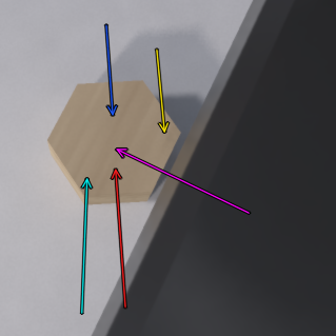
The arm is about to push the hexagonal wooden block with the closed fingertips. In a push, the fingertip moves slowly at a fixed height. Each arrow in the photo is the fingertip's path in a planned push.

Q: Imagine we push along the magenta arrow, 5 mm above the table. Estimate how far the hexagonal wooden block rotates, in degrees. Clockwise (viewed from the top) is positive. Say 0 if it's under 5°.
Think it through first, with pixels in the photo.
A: The push goes from [249, 213] to [117, 149].
In the photo, it goes mostly left.
The center of mass is at [112, 143].
The push's line passes through the center of mass.
Pushing left, through the center of mass, slides it with almost no turn.
Answer: 0
